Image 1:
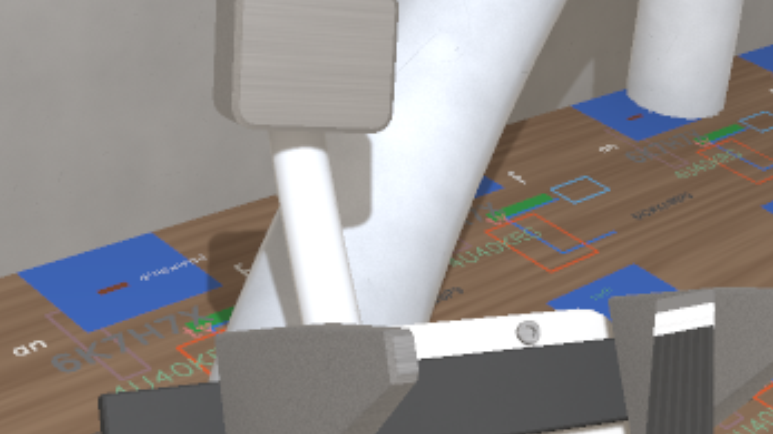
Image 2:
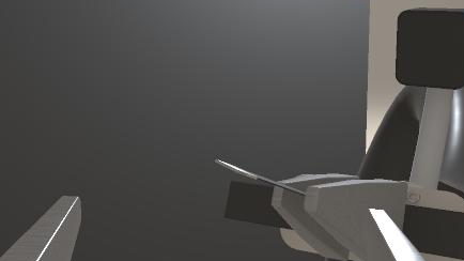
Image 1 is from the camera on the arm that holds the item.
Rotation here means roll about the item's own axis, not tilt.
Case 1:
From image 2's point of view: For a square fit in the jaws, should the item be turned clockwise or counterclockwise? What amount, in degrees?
Counterclockwise, 15 degrees

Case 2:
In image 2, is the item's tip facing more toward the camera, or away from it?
Toward

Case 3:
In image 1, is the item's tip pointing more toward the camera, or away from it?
Away

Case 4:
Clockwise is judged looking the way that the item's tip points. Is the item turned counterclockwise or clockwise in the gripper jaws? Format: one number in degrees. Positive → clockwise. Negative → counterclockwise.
-15

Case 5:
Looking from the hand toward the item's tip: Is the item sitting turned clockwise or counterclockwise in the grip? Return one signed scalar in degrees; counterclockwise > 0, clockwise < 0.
15
